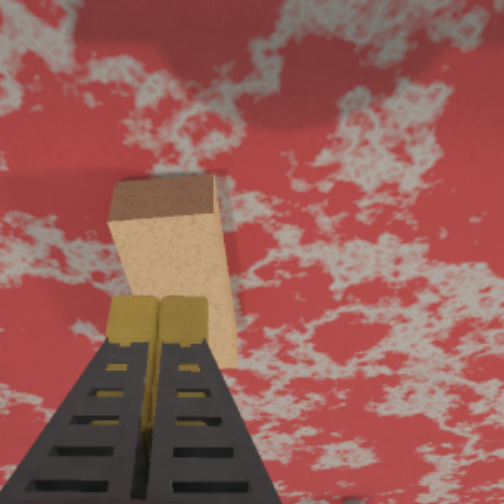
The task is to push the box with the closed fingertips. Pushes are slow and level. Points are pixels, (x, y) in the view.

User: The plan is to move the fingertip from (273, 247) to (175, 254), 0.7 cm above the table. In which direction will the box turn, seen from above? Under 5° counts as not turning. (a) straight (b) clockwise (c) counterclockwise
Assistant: c
